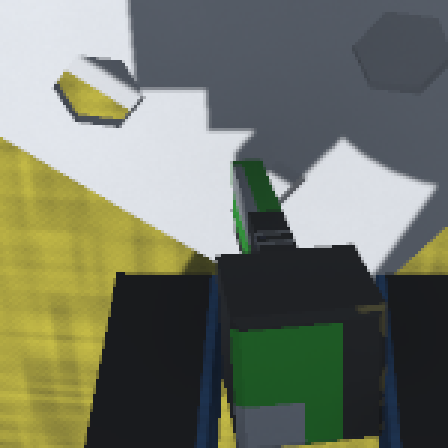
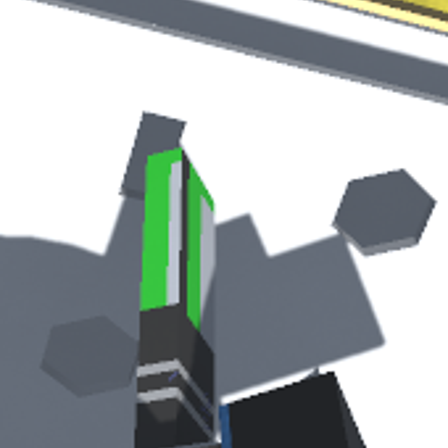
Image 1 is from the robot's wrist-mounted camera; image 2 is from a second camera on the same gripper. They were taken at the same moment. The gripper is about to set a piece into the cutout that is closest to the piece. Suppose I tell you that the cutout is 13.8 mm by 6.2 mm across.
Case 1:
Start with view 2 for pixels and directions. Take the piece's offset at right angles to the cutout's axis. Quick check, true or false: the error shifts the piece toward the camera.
False
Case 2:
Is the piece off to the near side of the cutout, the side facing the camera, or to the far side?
far
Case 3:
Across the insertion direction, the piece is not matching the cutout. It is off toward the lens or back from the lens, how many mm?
Back from the lens, 1.4 mm.
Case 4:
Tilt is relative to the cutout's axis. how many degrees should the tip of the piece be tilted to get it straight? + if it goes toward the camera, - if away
-21°
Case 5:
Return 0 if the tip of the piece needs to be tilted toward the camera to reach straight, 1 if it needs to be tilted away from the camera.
1
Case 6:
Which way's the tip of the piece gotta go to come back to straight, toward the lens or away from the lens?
Away
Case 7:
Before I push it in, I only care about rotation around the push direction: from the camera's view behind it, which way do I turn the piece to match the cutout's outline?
Clockwise
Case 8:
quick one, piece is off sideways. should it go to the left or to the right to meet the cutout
to the left
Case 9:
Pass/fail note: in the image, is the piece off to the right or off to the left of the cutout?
Off to the right
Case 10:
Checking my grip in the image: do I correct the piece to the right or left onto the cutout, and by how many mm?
Left, 4.1 mm
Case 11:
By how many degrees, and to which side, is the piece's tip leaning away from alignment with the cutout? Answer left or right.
2 degrees, right
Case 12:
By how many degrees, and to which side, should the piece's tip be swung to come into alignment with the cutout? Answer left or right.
2 degrees, left
